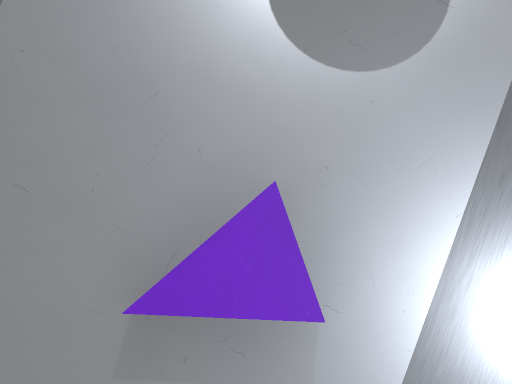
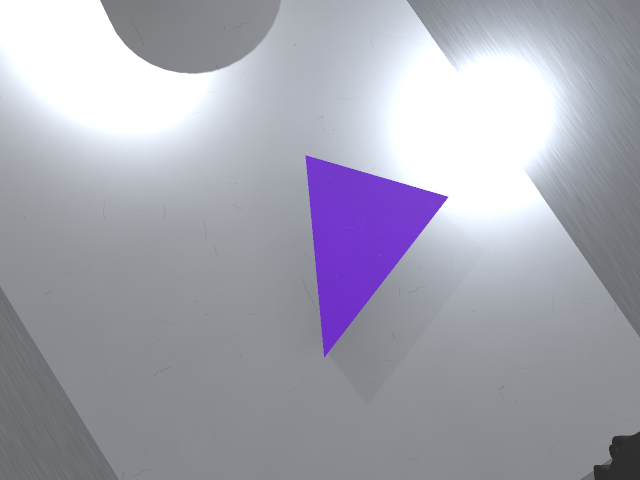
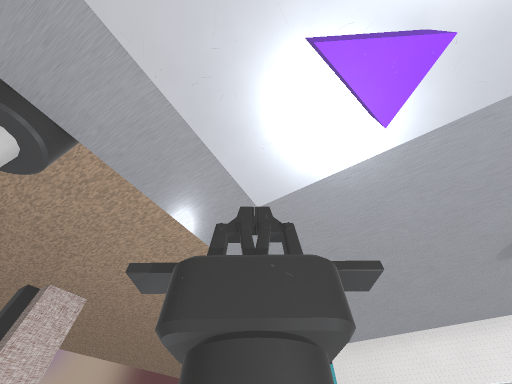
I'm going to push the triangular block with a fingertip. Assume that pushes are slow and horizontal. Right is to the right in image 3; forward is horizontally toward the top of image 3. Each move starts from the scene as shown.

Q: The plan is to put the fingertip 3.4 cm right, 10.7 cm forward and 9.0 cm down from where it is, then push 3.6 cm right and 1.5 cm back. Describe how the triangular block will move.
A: It slides, and turns counterclockwise by about 10° (seen from above).

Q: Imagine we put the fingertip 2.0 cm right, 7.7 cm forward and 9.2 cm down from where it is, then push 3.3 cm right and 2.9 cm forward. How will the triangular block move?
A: It slides, and turns clockwise by about 35° (seen from above).

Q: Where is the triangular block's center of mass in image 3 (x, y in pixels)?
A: [375, 68]

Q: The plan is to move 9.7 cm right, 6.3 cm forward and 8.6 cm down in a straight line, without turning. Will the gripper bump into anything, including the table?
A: Yes

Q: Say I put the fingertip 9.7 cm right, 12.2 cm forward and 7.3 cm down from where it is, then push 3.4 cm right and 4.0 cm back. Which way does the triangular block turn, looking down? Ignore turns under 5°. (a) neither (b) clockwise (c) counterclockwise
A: b
